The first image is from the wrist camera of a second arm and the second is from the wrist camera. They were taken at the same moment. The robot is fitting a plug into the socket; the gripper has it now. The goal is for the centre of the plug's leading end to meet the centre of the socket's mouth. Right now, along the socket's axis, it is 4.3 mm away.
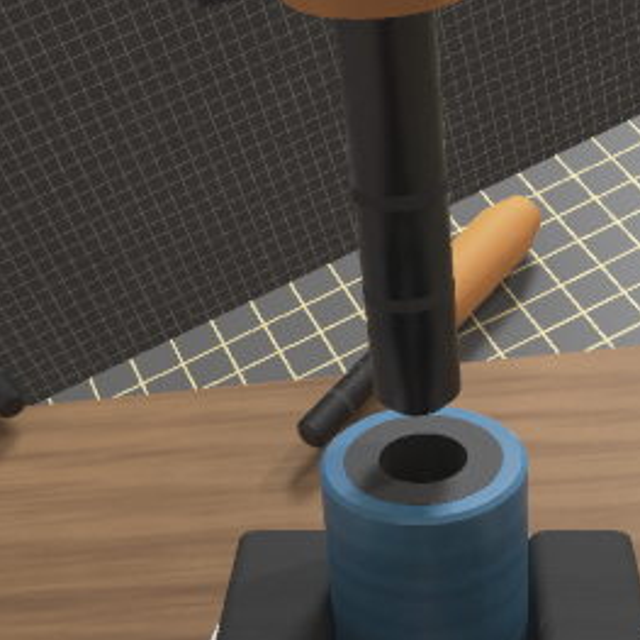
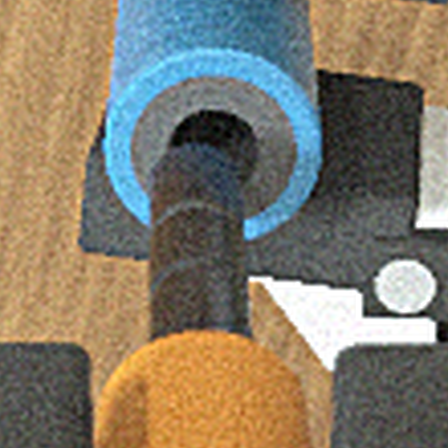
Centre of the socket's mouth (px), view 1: (423, 458)
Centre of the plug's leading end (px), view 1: (418, 399)
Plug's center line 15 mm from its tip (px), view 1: (401, 210)
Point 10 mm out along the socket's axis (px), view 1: (417, 339)
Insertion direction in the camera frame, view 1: [0.03, 0.84, 0.54]
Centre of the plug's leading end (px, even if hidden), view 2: (194, 178)
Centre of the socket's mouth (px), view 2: (213, 151)
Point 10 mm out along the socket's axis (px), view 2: (213, 215)
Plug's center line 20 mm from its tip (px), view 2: (200, 330)
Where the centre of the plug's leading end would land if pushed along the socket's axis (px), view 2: (195, 151)
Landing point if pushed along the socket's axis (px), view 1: (421, 448)

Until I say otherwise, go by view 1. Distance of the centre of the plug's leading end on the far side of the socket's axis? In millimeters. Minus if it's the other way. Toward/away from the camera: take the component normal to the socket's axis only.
1

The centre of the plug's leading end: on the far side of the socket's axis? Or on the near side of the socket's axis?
Far side

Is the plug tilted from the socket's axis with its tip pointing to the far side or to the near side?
Far side

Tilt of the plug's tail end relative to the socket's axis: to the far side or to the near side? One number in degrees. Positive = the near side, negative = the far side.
2

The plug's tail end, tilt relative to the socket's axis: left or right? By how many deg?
2 degrees left

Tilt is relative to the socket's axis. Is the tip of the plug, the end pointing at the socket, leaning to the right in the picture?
Yes
